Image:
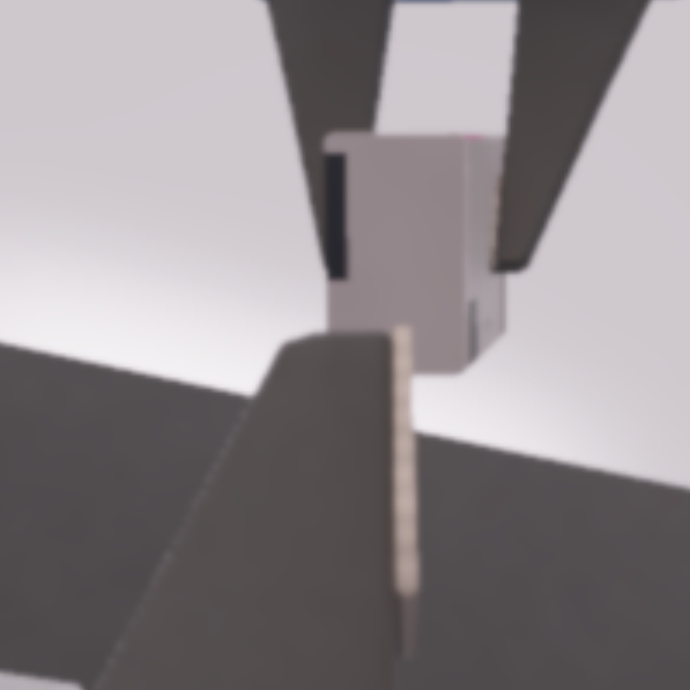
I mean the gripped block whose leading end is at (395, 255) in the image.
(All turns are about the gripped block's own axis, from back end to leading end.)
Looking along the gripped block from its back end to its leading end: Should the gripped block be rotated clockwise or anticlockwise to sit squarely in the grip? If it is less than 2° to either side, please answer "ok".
ok
